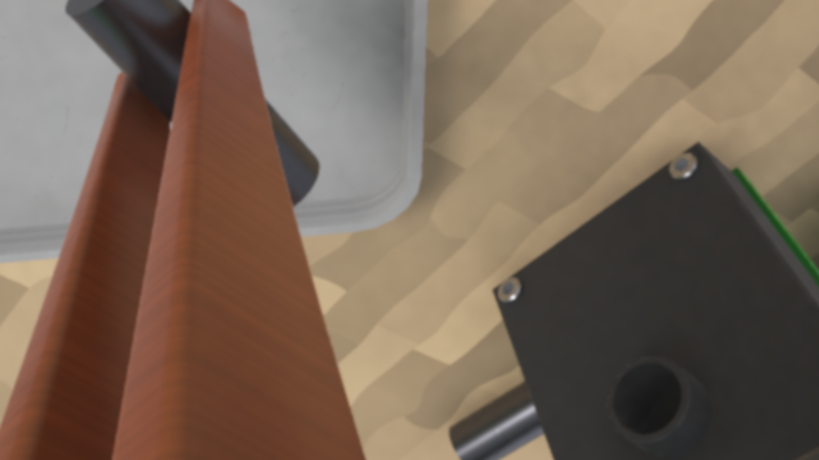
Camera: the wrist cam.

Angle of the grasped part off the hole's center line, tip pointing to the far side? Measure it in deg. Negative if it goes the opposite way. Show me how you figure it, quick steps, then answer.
If it were straight, the grasped part would be seen about 61° from end-on
It's seen about 56° from end-on
Its back end leans 61 - 56 = 5° to the near side, so its tip points to the far side
So: +5

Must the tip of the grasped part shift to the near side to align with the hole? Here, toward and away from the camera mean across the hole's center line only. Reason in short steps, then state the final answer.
Tip at [285, 183], hole at [646, 397]
Gap along the axis ≈ 84.4 mm
Pushed straight in, it lands at [586, 391]
Its miss has a component of 53.2 px to the far side
Scale that way ≈ 4.38 px/mm
Offset = 53.2 / 4.38 = 12.1 mm
So: Yes

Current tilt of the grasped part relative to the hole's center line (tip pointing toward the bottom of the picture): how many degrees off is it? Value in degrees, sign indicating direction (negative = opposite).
+11
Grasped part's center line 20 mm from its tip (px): [214, 105]
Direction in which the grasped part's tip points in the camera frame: [0.59, 0.67, 0.46]
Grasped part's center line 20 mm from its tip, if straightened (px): [195, 121]
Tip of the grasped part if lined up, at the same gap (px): [335, 176]
